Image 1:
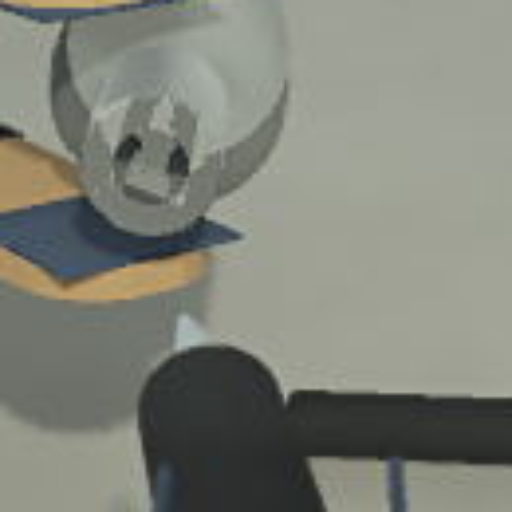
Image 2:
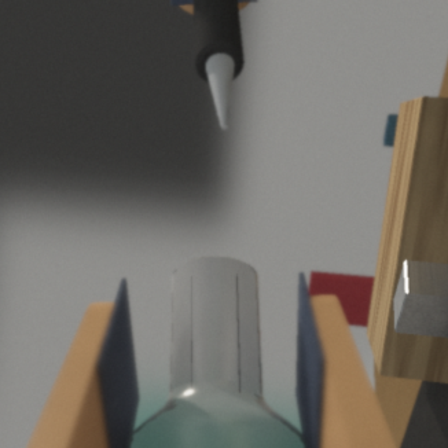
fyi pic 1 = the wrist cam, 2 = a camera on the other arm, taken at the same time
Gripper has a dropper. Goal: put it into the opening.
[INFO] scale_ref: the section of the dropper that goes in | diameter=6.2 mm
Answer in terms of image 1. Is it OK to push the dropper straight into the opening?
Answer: No. Swing the dropper's back end 7.4 degrees to the left and 3.9 degrees further from the camera, pivoting on its tip. Move the dropper 6 mm to the left and 1 mm nearer to the camera. Then guide it straight in.

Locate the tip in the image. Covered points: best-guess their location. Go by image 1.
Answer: (184, 321)

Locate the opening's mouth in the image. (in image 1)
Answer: (150, 167)

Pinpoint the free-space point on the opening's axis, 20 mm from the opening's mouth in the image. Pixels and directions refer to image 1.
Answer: (135, 228)

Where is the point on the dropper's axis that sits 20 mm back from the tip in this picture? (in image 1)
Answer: (208, 405)

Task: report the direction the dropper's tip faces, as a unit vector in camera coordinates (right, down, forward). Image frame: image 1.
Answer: [-0.12, -0.42, 0.90]

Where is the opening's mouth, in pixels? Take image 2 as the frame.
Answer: (214, 277)

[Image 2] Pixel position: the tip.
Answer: (224, 127)

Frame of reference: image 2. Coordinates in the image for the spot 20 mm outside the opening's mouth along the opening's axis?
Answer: (213, 184)

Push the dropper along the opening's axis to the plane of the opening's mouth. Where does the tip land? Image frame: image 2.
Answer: (227, 292)

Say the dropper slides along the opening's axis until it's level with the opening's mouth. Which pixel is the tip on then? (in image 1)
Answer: (204, 186)
